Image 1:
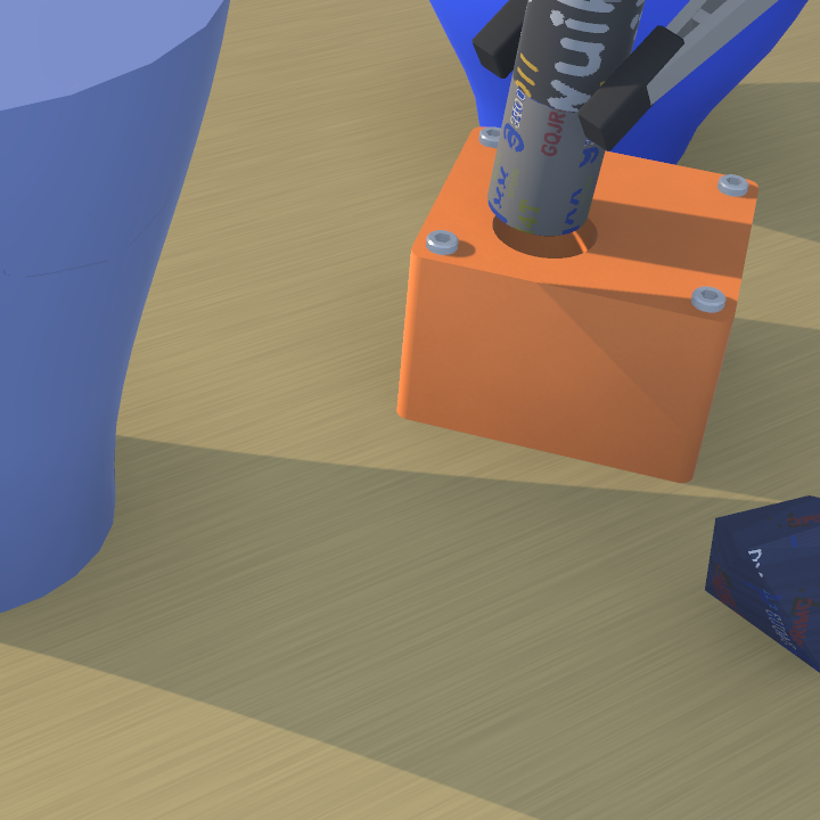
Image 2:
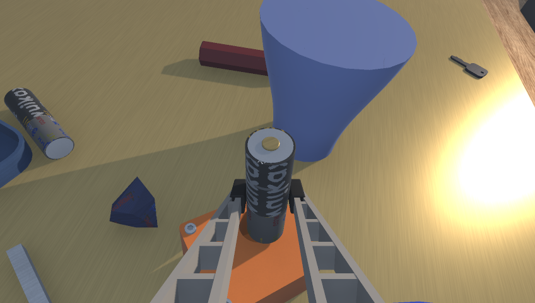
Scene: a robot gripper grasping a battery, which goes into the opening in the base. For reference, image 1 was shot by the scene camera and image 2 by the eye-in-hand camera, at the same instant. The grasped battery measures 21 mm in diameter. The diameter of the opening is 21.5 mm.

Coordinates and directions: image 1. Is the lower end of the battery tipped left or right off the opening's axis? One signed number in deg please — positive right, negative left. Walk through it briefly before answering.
Lower end at x=537, y=206
30 mm back along its center line: x=567, y=78
If it were straight, that would be at x=557, y=72
The difference has a component of 11.1 px right
At about 5.23 px/mm, that's 11.1 / 5.23 = 2.1 mm
Its top leans asin(2.1 / 30) = 4° that way, so its lower end points left
Answer: -4

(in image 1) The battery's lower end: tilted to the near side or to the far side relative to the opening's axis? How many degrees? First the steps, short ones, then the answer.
If it were straight, the battery would be seen about 59° from end-on
It's seen about 56° from end-on
Its top leans 59 - 56 = 3° to the near side, so its lower end points to the far side
Answer: 3° to the far side

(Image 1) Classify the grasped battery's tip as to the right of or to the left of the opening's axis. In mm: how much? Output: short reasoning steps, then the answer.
Lower end at x=537, y=206, opening at x=545, y=229
Gap along the axis ≈ 2.4 mm
Pushed straight in, it lands at x=535, y=216
Its miss has a component of 10.9 px left
Scale that way ≈ 4.9 px/mm
Offset = 10.9 / 4.9 = 2.2 mm
Answer: 2.2 mm left

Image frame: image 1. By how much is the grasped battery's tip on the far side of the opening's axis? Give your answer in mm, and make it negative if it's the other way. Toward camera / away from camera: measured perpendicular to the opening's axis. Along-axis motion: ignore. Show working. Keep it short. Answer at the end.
Image 1: lower end at x=537, y=206, opening at x=545, y=229
Image 2: lower end at x=265, y=226, opening at x=257, y=224
Let g be the gap along the axis, d the offset away from image 1's camera, and s the offset to the right in image 1
s ≈ -2.2 mm
In image 1 it looks 4.3 mm out along the axis: 0.85 g + 0.53 d = 4.3
In image 2 it looks 0.0 mm out along the axis: 0.48 g - 0.6 d - 0.64 s = 0.0
Solving: g = 2.4 mm, d = 4.3 mm
Answer: 4.3
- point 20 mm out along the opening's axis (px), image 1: x=558, y=142
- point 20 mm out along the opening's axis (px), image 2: x=261, y=207
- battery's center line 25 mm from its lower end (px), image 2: x=266, y=203
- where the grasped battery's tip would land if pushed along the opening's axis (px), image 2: x=264, y=228
